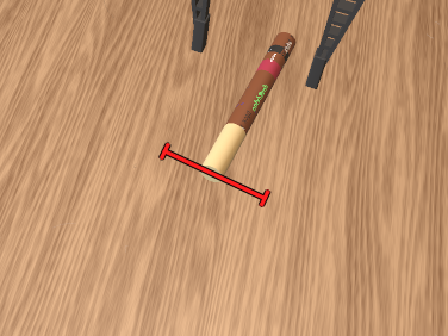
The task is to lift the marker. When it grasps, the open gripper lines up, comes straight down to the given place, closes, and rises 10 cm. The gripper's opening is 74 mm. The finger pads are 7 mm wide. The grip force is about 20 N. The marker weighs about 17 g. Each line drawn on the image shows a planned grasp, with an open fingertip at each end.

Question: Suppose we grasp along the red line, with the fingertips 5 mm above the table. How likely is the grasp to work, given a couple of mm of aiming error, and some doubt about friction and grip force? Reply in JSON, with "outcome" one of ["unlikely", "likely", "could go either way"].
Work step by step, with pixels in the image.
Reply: Open fingertips: (164, 151) and (264, 198)
Way in: clear.
The fingers overlap it by 11 mm from their tips.
Width at the pads: 16 mm
Once gripped, the pads press on it head-on.
Weight: about 17 g
Center of mass: (251, 102), 68 mm horizontally from the middle of where it's gripped
The pads can hold that.
Answer: {"outcome": "likely"}
